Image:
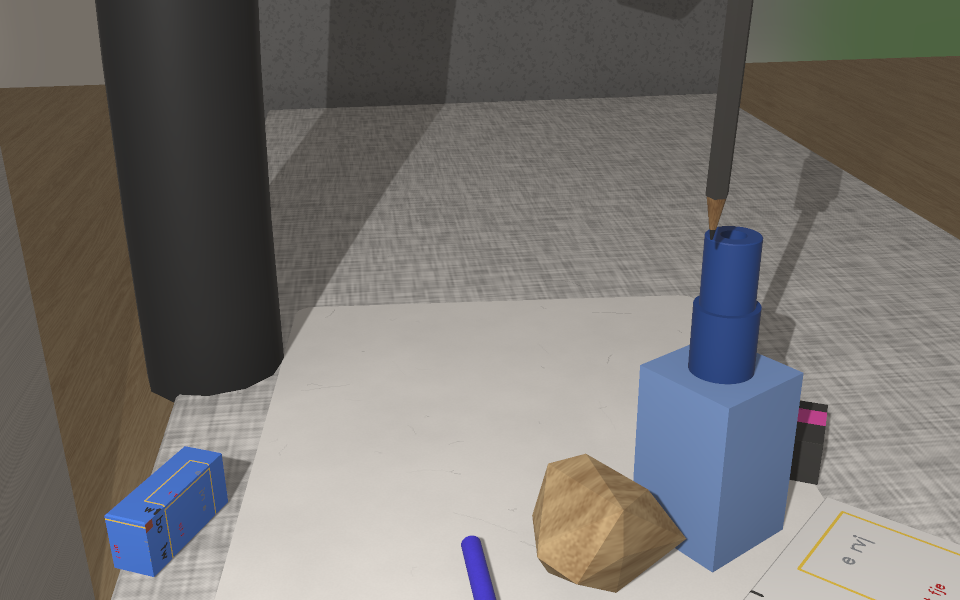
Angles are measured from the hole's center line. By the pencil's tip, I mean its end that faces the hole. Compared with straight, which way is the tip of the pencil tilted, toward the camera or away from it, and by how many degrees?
Away from the camera, 10°

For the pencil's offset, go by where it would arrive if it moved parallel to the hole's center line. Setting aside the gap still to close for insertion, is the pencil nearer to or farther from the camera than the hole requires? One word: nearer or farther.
nearer

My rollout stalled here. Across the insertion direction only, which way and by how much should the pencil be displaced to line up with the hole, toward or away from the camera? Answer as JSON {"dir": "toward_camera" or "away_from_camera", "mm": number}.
{"dir": "away_from_camera", "mm": 21.3}

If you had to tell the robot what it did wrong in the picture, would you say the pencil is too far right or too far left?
I'd say it's too far left.

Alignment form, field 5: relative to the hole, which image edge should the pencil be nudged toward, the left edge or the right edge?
Right edge

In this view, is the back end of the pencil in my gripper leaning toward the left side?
No

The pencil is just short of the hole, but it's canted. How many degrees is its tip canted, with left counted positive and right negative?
+2°

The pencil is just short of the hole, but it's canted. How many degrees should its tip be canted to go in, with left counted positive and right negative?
-2°
